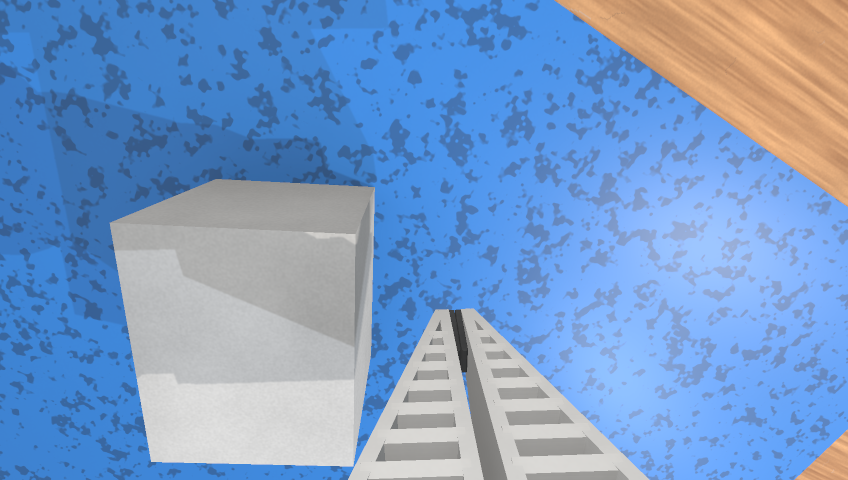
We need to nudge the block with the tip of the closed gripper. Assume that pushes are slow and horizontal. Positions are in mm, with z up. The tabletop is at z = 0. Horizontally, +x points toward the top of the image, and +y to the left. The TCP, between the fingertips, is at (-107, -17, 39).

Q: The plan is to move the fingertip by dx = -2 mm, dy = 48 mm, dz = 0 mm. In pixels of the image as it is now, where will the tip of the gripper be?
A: (270, 328)

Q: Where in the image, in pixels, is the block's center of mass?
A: (277, 306)

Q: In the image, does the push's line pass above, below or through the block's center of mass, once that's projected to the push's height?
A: Through it

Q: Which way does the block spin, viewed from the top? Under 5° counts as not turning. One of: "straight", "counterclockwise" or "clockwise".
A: straight

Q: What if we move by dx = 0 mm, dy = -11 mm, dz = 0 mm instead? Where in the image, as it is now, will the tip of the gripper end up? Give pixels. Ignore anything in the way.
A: (497, 319)

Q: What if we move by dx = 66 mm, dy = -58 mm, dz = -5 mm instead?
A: (711, 50)

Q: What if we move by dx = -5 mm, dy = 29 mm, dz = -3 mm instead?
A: (347, 333)
